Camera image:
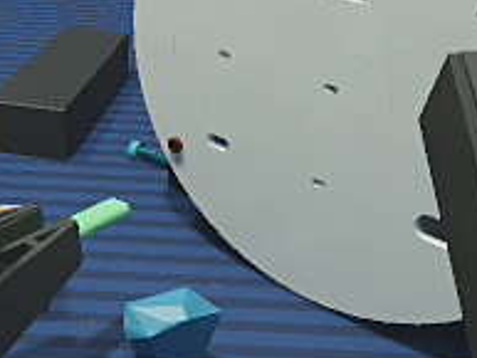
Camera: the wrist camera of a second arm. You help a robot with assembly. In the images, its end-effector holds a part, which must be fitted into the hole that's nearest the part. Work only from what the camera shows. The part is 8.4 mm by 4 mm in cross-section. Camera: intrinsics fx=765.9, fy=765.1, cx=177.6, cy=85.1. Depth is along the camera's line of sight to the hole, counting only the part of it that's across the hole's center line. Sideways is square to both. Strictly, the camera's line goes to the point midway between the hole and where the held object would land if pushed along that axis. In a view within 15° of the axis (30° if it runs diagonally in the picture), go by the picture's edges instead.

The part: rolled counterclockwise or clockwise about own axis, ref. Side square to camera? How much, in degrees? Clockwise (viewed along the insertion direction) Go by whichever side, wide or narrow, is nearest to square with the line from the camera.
Hard to tell from this view: probably between 44° clockwise and 13° clockwise. I'd look again from closer, or from another side.

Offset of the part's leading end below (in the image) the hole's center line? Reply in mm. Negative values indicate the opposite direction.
3

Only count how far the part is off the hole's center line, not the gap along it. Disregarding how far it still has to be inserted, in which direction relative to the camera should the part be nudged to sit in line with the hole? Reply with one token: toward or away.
away

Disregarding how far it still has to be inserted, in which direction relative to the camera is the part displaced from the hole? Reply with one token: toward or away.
toward

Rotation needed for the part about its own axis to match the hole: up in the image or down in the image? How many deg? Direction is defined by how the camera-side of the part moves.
Hard to tell from this view: probably between 5° down and 36° down. A closer look or another angle would help.
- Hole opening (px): [217, 142]
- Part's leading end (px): [119, 207]
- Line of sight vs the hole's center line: 44°
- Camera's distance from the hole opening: 24.8 cm
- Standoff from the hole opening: 50 mm
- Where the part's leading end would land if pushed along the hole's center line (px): [229, 147]
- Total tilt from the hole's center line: 2°
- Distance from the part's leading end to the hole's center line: 5 mm
